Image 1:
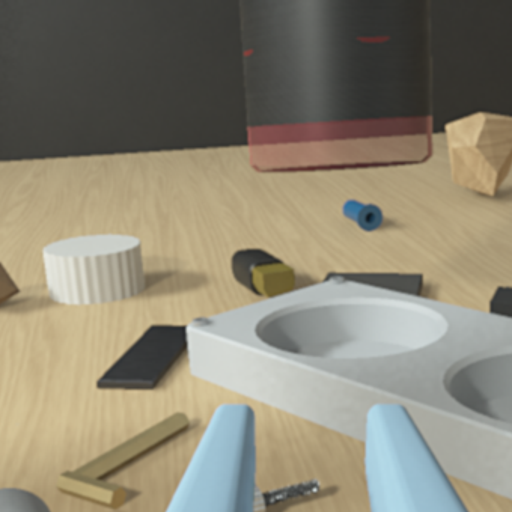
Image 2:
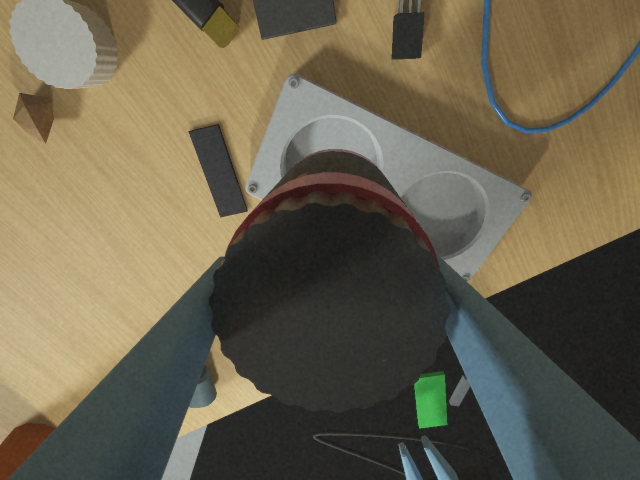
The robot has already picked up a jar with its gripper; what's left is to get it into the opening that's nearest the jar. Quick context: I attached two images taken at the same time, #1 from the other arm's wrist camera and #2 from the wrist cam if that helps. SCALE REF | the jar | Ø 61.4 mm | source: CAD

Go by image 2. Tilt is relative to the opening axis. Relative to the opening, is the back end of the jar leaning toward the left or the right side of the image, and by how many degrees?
Toward the left side, 3 degrees

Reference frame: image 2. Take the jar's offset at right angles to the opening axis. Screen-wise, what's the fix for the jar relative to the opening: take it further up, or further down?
Take it further up on the screen.

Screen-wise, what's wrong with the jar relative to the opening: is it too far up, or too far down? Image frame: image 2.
It's too far down on the screen.

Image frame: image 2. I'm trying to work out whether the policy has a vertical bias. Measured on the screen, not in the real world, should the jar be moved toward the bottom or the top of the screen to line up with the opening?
Top

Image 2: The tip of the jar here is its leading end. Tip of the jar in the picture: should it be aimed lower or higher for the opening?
higher

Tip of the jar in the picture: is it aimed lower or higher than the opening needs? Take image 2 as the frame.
lower

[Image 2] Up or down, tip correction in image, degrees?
Up 6°
